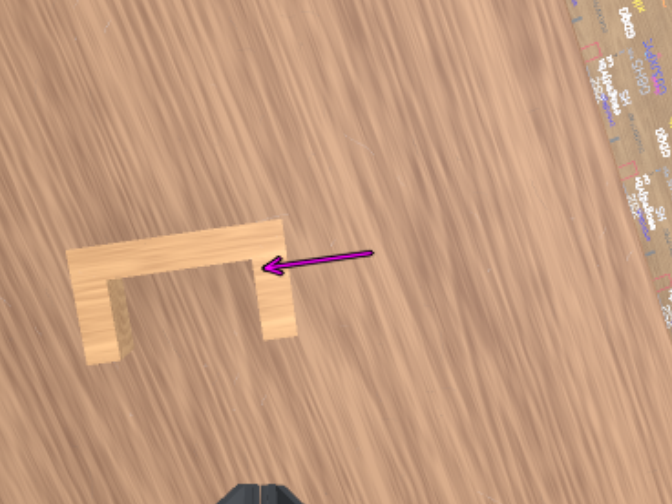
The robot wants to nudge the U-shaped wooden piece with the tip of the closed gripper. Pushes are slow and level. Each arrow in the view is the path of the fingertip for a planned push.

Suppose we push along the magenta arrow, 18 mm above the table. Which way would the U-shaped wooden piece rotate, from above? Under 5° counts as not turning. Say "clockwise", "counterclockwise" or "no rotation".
no rotation

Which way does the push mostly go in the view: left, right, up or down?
left

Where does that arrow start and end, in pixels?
From (371, 253) to (265, 268)
